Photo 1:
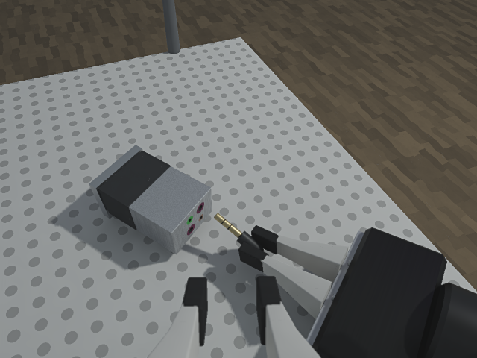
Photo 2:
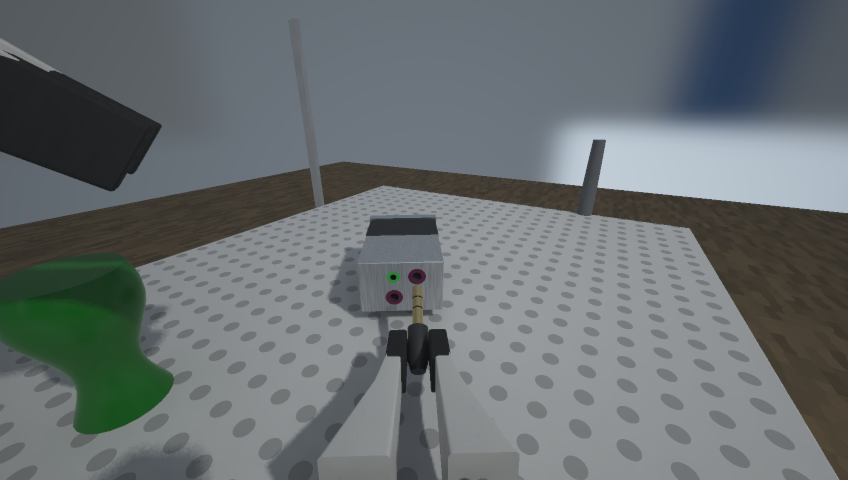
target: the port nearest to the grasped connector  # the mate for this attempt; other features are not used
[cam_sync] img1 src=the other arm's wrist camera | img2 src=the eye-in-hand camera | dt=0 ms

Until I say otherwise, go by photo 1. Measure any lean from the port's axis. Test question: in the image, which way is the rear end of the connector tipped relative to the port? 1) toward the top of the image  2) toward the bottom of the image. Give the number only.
2
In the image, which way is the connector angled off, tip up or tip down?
Tip up
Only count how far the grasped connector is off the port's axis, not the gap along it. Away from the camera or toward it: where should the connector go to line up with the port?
Away from it
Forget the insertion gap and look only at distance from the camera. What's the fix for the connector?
Move it away from the camera.
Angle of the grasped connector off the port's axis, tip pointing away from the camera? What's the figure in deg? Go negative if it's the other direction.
-17.4
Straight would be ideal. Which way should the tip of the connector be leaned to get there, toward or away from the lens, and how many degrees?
Away from the lens, 17.4°
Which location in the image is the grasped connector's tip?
[215, 215]
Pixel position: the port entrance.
[200, 207]
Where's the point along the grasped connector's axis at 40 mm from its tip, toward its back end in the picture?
[249, 242]
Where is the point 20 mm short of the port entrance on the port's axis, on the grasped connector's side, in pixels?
[217, 217]
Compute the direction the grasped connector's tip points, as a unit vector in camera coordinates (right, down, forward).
[-0.77, -0.63, 0.04]
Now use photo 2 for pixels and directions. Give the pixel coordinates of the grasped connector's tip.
[417, 286]
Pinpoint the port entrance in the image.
[417, 276]
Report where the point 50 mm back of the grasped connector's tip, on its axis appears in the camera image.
[418, 362]
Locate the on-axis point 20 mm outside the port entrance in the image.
[417, 292]
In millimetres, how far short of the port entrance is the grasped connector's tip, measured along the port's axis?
17.4 mm
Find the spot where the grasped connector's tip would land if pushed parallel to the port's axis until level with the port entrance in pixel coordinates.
[416, 273]
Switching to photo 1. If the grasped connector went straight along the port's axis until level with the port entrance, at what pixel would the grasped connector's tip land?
[200, 206]
